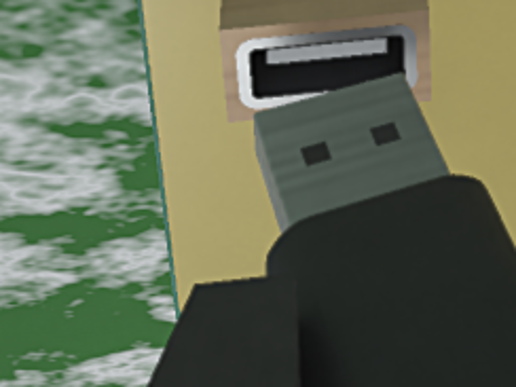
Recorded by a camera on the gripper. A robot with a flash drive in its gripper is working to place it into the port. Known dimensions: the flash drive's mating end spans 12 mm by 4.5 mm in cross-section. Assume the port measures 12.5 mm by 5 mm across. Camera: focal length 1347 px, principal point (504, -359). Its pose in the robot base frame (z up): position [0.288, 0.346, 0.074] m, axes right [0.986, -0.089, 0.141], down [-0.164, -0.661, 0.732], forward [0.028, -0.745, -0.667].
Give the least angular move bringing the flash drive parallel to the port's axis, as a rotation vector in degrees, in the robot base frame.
[-7, -11, 6]
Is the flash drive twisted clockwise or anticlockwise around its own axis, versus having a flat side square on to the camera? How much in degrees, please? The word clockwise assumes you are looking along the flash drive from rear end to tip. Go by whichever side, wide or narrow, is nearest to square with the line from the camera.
Clockwise, 14 deg
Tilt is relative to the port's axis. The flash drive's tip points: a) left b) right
a
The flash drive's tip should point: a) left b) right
b
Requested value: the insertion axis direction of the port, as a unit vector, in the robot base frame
[-0.07, -0.43, -0.90]
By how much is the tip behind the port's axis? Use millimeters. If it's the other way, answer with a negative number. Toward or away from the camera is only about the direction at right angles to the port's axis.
0.0
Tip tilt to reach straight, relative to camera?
5° away from the camera.
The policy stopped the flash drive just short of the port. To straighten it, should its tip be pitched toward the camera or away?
Its tip should be pitched away from the camera.
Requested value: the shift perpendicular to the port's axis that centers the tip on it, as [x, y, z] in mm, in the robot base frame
[0.1, 0.0, 0.0]
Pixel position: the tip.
(330, 111)
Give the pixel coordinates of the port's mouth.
(328, 66)
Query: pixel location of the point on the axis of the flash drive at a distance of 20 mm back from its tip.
(415, 328)
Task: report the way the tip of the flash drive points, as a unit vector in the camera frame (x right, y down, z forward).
[-0.38, -0.42, 0.82]
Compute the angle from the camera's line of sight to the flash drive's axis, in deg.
47 deg
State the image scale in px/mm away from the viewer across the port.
10.0
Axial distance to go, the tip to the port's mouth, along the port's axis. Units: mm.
5.2 mm
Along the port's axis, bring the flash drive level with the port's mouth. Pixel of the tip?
(327, 66)
